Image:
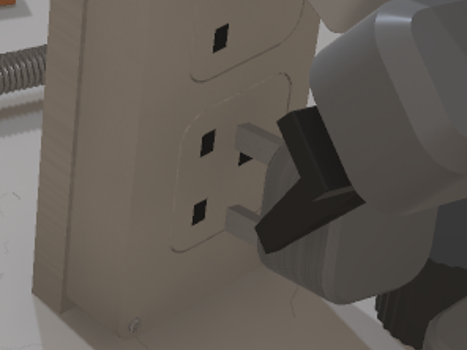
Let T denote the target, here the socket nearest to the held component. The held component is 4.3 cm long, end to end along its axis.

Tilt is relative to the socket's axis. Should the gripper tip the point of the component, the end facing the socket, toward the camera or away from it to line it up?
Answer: Toward the camera
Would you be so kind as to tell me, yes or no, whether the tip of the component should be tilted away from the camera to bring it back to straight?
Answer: No
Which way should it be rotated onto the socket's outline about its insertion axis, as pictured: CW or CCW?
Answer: CCW
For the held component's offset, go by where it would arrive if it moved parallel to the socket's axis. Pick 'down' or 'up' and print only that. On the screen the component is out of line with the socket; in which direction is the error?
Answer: up
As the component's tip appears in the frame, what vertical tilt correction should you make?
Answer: Tip tilted up
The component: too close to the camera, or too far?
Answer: Too close
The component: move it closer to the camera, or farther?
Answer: Farther
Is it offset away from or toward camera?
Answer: Toward
